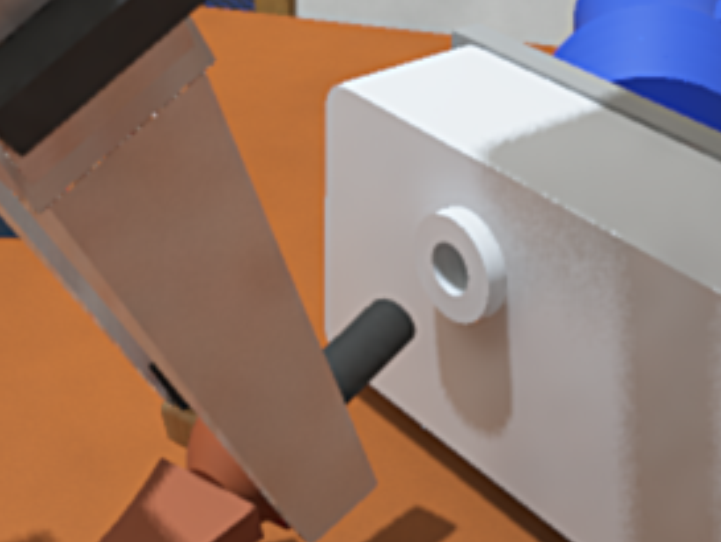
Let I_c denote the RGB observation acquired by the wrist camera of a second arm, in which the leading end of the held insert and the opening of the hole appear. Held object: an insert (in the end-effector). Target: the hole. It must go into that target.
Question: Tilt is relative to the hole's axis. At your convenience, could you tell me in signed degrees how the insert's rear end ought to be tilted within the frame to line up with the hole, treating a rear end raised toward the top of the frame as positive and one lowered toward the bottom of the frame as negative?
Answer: +19.6°
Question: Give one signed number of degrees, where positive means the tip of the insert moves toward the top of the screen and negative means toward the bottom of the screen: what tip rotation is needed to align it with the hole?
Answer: -19.6
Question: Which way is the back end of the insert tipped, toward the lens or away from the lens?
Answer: Toward the lens
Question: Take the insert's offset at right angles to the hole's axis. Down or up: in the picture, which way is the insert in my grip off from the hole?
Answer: down
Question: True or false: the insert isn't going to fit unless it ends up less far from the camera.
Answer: True
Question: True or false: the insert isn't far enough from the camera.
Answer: False
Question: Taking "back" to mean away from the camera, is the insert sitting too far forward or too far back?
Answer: too far back
